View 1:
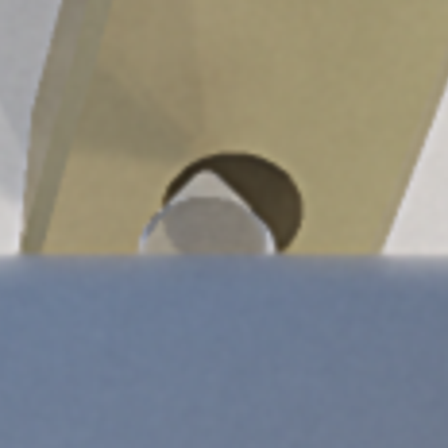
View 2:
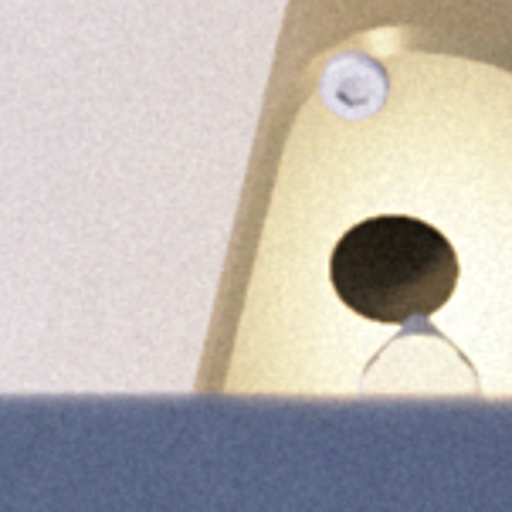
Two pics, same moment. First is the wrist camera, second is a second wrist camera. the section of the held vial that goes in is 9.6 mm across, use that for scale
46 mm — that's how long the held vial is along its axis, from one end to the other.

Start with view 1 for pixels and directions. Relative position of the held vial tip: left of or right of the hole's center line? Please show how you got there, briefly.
Tip at (206, 185), hole at (232, 212)
Gap along the axis ≈ 2.3 mm
Pushed straight in, it lands at (206, 168)
Its miss has a component of 24.9 px left
Scale that way ≈ 13.3 px/mm
Offset = 24.9 / 13.3 = 1.9 mm
Final answer: left
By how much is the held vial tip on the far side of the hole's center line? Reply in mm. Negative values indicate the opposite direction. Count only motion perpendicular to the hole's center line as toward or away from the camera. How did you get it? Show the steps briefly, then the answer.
View 1: tip at (206, 185), hole at (232, 212)
View 2: tip at (419, 326), hole at (394, 270)
Let g be the gap along the axis, d the offset away from view 1's camera, and s the offset to the right in view 1
s ≈ -1.9 mm
In view 1 it looks -2.0 mm out along the axis: 0.56 g + 0.83 d + 0.01 s = -2.0
In view 2 it looks 4.4 mm out along the axis: 0.53 g - 0.85 d + 0.06 s = 4.4
Solving: g = 2.3 mm, d = -3.9 mm
Final answer: -3.9
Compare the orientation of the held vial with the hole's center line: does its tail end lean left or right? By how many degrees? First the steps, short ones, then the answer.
Tip at (206, 185)
10 mm back along its center line: (206, 263)
If it were straight, that would be at (207, 263)
The difference has a component of 1.8 px left
At about 14.17 px/mm, that's 1.8 / 14.17 = 0.1 mm
Its tail end leans asin(0.1 / 10) = 1° that way, so its tip points right
Final answer: left, 1 degree
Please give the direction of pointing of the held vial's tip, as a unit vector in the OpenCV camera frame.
[0.01, -0.60, 0.80]
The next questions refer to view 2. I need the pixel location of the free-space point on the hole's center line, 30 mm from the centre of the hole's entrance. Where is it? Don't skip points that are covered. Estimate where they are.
(386, 497)
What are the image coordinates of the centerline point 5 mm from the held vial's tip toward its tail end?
(419, 360)
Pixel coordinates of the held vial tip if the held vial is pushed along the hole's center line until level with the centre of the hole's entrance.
(419, 311)
